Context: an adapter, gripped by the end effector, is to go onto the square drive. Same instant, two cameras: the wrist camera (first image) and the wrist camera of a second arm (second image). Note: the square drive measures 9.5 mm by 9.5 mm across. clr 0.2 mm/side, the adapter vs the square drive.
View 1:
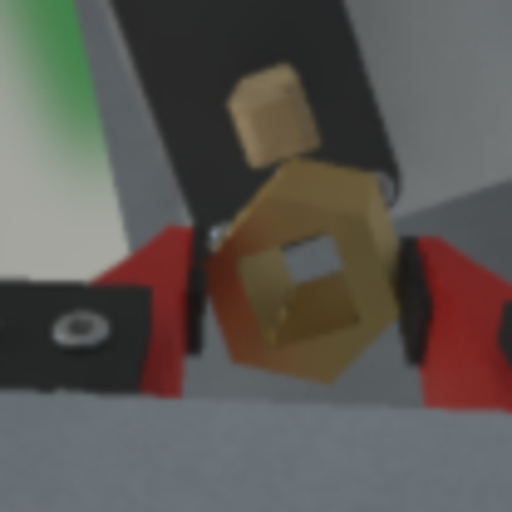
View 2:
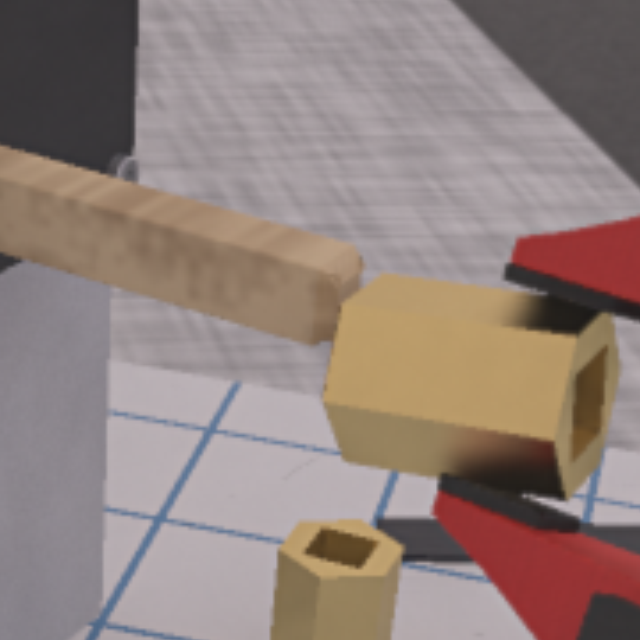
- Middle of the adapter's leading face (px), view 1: (318, 235)
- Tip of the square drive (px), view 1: (274, 124)
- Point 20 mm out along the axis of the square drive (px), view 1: (276, 140)
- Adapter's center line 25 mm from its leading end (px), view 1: (298, 289)
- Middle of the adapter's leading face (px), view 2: (361, 367)
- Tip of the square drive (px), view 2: (349, 300)
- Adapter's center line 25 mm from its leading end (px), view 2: (580, 402)
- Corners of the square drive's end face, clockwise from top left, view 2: (337, 278), (367, 257), (360, 321), (330, 343)
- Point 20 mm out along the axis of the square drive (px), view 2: (509, 347)
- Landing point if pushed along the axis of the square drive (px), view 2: (292, 346)
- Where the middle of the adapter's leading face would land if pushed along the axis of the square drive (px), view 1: (315, 223)

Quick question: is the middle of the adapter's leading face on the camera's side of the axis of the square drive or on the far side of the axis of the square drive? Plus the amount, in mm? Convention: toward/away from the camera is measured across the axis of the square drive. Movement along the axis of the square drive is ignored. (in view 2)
Camera's side, 12.2 mm

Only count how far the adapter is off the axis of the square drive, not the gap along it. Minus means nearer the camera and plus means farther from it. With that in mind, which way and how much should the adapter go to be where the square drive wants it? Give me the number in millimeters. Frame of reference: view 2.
+12.2 mm

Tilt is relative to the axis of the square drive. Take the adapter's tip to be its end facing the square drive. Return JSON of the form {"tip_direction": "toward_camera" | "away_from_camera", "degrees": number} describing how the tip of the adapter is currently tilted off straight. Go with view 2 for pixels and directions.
{"tip_direction": "away_from_camera", "degrees": 2}

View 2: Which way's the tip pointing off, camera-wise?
Away from the camera.

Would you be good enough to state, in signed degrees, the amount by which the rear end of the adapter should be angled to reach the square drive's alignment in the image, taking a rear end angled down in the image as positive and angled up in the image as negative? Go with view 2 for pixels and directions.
+7°

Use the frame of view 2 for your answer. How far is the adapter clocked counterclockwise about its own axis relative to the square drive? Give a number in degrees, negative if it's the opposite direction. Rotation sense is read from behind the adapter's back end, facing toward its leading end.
0

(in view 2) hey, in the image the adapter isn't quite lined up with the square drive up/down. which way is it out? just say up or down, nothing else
down

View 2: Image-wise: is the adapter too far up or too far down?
Too far down

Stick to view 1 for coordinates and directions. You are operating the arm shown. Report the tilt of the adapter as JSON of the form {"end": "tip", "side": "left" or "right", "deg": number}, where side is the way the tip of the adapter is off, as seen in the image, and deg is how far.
{"end": "tip", "side": "right", "deg": 7}

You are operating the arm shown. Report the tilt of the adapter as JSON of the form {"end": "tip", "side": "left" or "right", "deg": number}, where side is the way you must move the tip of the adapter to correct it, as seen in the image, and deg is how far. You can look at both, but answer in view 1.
{"end": "tip", "side": "left", "deg": 7}
